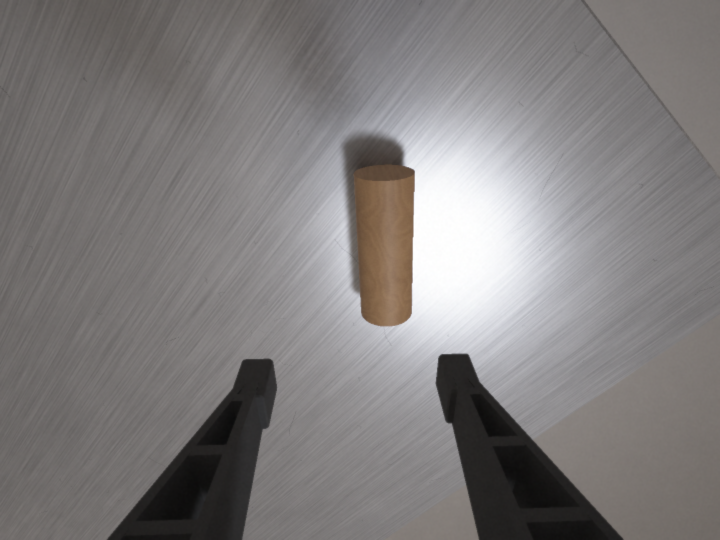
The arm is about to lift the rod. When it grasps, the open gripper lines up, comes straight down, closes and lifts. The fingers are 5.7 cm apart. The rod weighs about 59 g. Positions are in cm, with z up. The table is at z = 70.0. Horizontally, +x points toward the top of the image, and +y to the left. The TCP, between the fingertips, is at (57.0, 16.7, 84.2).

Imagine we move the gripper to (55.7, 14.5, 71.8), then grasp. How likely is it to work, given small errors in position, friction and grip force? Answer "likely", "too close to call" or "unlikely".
likely

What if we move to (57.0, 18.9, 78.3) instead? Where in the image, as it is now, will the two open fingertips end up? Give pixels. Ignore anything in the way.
(247, 288) and (366, 285)

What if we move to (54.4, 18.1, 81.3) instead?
(259, 372) and (386, 369)

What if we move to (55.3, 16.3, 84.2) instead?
(291, 408) and (443, 404)

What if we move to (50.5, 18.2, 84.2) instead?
(254, 488) and (386, 484)

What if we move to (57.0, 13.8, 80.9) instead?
(354, 317) and (487, 314)

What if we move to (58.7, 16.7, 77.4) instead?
(294, 249) and (412, 246)

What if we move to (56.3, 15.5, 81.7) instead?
(314, 345) and (450, 341)

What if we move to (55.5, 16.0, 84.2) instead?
(298, 405) and (451, 400)
